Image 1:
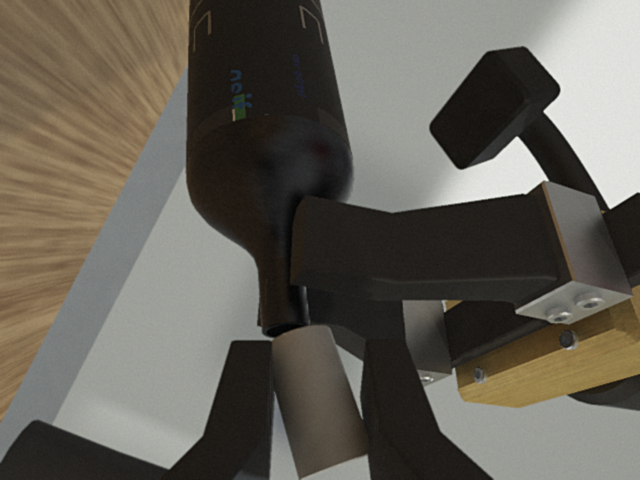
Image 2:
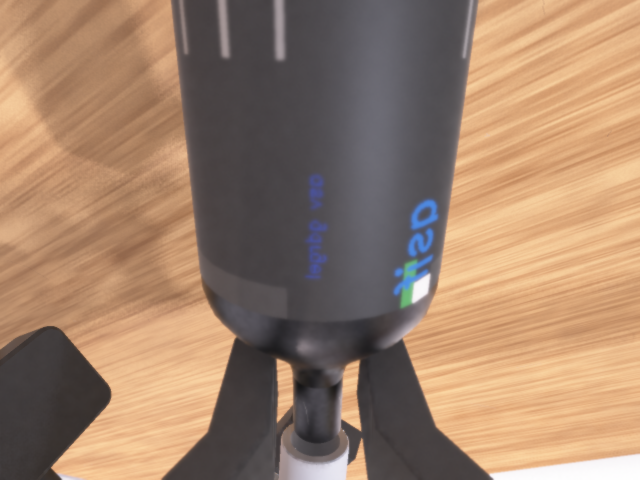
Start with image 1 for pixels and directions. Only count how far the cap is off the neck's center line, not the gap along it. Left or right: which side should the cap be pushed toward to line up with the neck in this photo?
left
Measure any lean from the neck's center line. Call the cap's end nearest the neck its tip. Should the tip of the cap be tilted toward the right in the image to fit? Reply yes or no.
yes
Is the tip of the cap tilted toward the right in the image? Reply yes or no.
no
